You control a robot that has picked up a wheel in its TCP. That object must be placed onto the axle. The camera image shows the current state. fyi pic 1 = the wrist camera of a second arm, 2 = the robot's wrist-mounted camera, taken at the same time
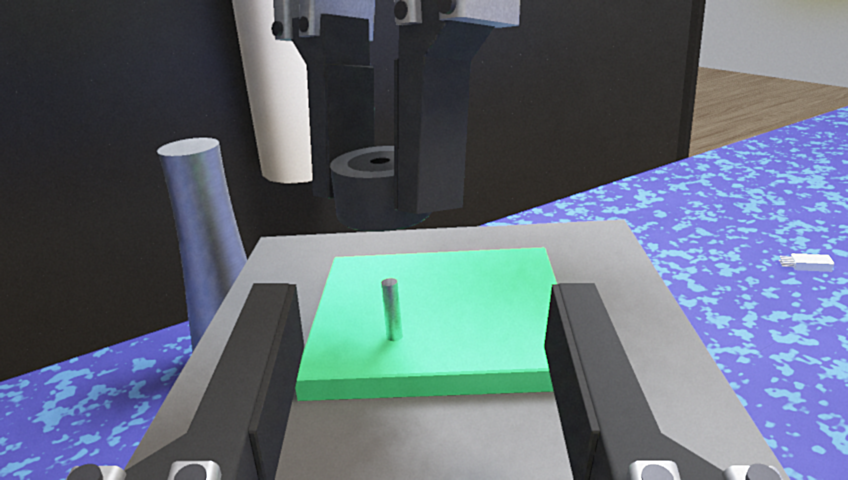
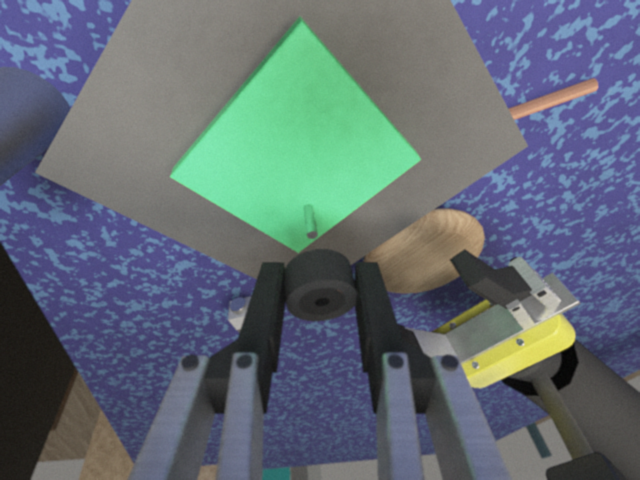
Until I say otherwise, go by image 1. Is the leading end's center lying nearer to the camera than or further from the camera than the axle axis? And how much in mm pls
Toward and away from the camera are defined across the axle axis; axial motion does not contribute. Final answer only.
1 mm further
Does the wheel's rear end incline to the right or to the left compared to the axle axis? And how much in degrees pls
0°
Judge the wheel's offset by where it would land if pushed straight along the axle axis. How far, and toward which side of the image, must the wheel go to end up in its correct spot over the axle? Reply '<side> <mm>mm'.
left 1mm
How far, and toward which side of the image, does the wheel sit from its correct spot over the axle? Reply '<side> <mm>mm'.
right 1mm
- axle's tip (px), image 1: (389, 281)
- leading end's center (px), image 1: (385, 213)
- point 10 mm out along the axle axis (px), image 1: (386, 252)
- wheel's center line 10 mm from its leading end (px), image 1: (382, 181)
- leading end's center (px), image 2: (317, 270)
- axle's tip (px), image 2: (312, 235)
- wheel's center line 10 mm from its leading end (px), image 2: (320, 289)
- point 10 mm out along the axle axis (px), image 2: (314, 250)
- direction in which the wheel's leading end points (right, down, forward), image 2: [-0.12, -0.71, 0.69]
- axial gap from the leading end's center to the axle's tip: 23 mm
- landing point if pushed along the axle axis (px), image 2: (312, 233)
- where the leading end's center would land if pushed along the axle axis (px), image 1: (391, 280)
